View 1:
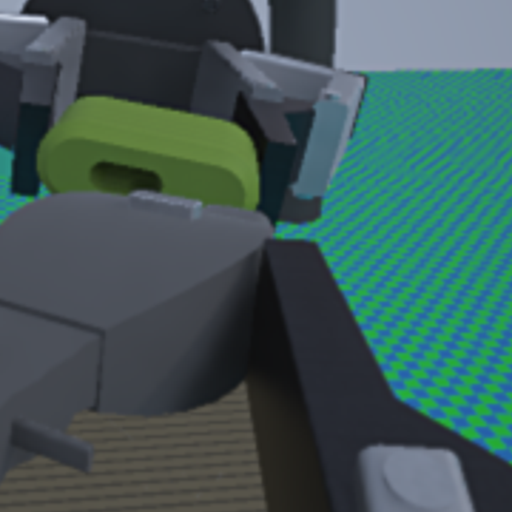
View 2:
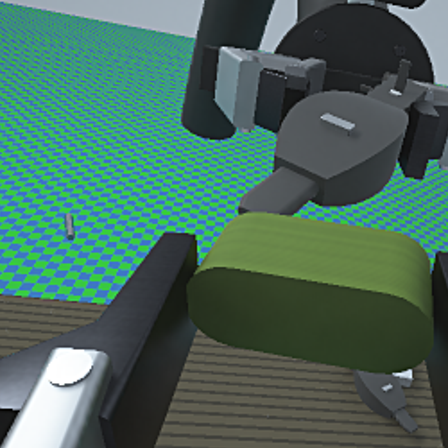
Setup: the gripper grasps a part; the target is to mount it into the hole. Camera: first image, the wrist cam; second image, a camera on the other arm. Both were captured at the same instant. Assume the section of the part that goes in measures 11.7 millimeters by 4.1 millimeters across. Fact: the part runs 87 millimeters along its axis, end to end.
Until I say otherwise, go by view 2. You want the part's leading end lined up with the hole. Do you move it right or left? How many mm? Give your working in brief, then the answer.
Tip at (252, 218), hole at (341, 255)
Gap along the axis ≈ 7.7 mm
Pushed straight in, it lands at (241, 236)
Its miss has a component of 99.7 px left
Scale that way ≈ 5.08 px/mm
Offset = 99.7 / 5.08 = 19.6 mm
So: 19.6 mm right
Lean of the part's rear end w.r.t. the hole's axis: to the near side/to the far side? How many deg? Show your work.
Tip at (252, 218)
50 mm back along its center line: (359, 130)
If it were straight, that would be at (301, 137)
The difference has a component of 32.8 px to the near side
At about 3.21 px/mm, that's 32.8 / 3.21 = 10.2 mm
Its rear end leans asin(10.2 / 50) = 12° that way, so its tip points to the far side
So: 12° to the near side
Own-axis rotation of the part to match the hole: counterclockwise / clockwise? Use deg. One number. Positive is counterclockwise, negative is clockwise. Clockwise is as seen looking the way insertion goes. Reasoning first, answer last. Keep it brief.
Across its tip, its midline runs from (237, 210) to (268, 226)
Matched to the hole, that would run from (237, 212) to (268, 224)
So it's rolled about 7° counterclockwise
So: -7
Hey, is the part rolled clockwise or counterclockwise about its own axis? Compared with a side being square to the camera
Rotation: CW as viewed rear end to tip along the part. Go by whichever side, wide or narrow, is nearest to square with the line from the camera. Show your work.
Across its tip, its midline runs from (237, 210) to (268, 226)
Square to the camera, that would run from (240, 203) to (265, 232)
So it's rolled about 34° clockwise
So: Clockwise
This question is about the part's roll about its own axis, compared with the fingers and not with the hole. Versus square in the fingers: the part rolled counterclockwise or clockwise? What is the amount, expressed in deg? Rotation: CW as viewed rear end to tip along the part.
2° clockwise
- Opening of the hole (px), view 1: (125, 180)
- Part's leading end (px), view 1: (241, 217)
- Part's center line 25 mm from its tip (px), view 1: (185, 253)
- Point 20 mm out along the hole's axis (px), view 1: (109, 226)
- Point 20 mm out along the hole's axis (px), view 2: (353, 207)
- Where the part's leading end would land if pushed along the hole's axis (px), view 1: (240, 200)
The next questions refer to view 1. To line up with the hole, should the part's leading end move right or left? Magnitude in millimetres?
20.3 mm left
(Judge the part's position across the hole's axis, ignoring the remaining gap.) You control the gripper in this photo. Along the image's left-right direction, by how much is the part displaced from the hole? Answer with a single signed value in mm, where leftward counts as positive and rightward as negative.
-20.3 mm
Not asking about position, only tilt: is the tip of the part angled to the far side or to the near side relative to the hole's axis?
Far side
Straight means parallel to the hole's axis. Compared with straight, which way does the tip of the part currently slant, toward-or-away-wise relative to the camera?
Away from the camera
